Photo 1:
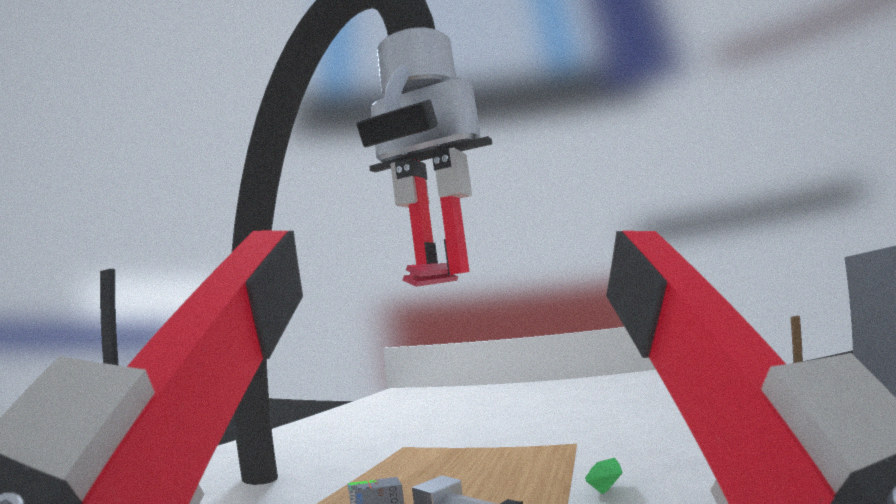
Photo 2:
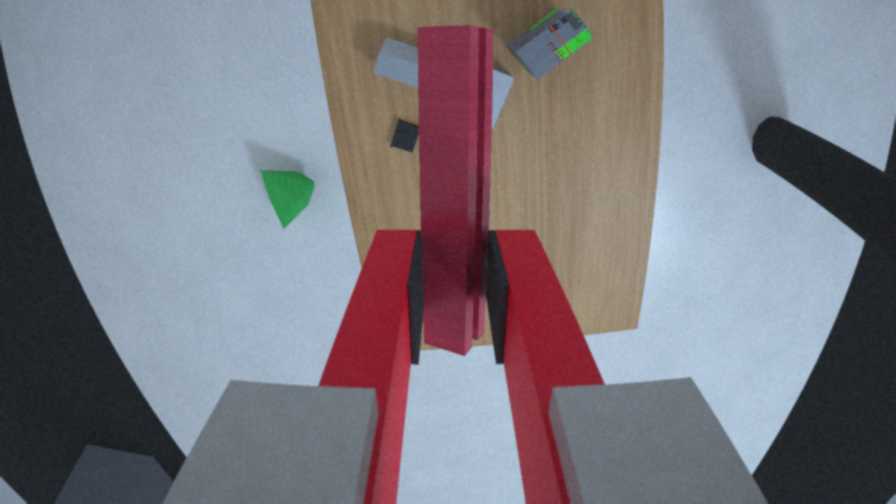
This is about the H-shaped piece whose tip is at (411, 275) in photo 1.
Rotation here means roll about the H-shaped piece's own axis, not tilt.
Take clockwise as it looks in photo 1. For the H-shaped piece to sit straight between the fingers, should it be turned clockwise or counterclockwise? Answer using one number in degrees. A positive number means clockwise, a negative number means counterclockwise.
-28
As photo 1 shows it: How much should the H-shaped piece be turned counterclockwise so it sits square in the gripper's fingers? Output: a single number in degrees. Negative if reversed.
28
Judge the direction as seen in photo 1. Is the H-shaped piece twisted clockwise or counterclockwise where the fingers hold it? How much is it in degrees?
Clockwise, 28 degrees
